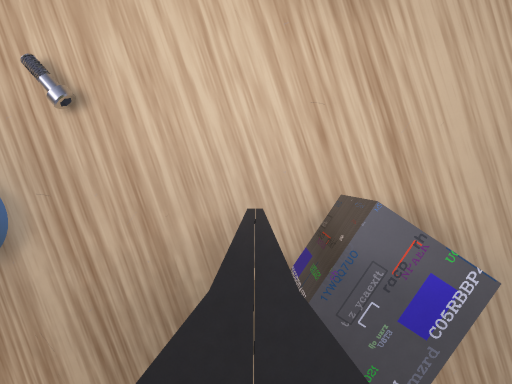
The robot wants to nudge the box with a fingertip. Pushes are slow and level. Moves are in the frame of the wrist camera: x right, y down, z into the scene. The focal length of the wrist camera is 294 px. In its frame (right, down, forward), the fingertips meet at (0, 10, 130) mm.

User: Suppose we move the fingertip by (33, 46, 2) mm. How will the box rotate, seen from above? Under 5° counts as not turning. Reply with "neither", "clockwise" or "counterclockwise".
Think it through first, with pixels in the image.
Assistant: The push goes from (255, 214) to (329, 315).
In the image, it goes mostly down.
The center of mass is at (370, 286). Projected to the push's height, it's at (386, 301).
The push's line passes left of the center of mass.
Pushing down, left of the center of mass, turns it counterclockwise.
Answer: counterclockwise
